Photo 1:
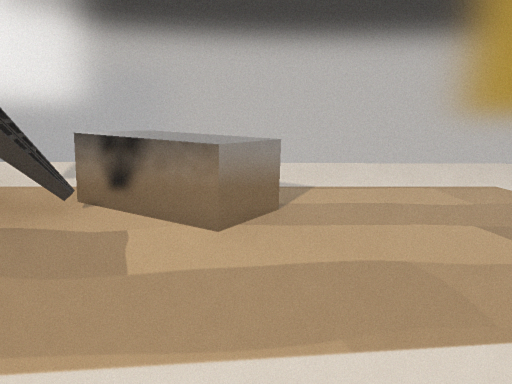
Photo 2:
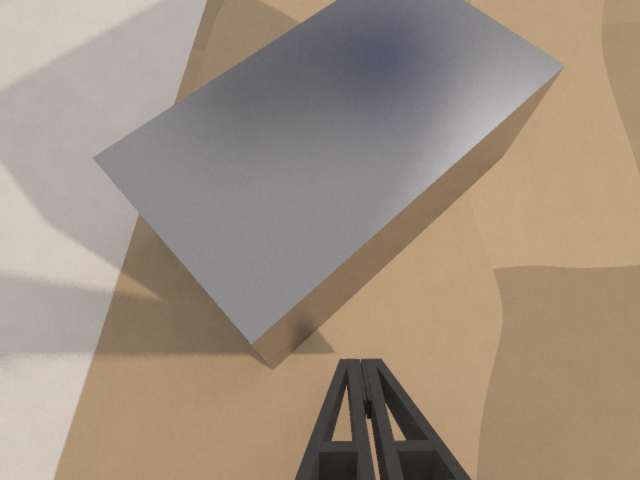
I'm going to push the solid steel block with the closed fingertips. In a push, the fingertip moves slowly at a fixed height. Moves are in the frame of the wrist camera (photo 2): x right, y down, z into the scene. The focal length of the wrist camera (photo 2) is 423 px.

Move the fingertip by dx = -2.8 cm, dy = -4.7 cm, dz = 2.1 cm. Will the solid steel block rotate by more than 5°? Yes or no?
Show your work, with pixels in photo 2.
The push goes from [360, 367] to [255, 182].
In photo 2, it goes mostly up.
The center of mass is at [338, 157]. Projected to the push's height, it's at [337, 179].
The push's line passes left of the center of mass.
Pushing up, left of the center of mass, turns it clockwise.
Answer: Yes
